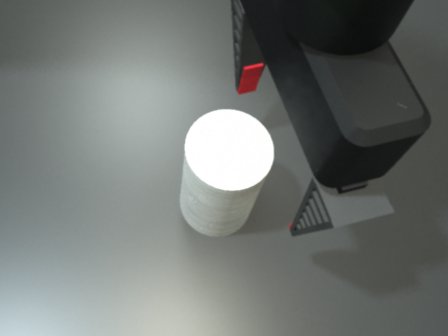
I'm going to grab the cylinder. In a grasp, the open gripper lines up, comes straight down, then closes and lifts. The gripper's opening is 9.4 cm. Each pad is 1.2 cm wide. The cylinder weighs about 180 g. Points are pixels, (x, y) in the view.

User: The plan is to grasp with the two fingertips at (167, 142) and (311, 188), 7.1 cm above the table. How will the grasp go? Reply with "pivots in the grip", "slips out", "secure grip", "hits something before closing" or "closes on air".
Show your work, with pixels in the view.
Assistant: Way in: clear.
The fingers overlap it by 2.4 cm from their tips.
Width at the pads: 5.2 cm
Once gripped, the pads press on it head-on.
Weight: about 180 g
Center of mass: (221, 178), 0.2 cm horizontally from the middle of where it's gripped
The pads can hold that.
Answer: secure grip
